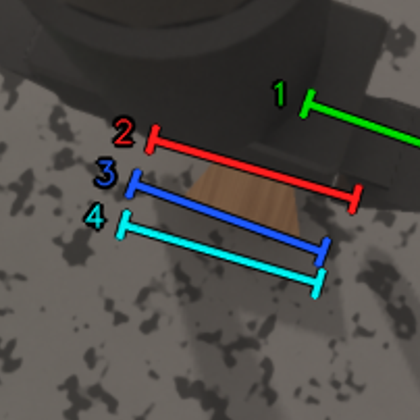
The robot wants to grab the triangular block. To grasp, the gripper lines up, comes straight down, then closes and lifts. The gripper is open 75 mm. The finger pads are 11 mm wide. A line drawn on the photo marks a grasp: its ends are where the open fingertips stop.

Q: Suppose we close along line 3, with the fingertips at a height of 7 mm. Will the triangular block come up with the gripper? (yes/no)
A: yes
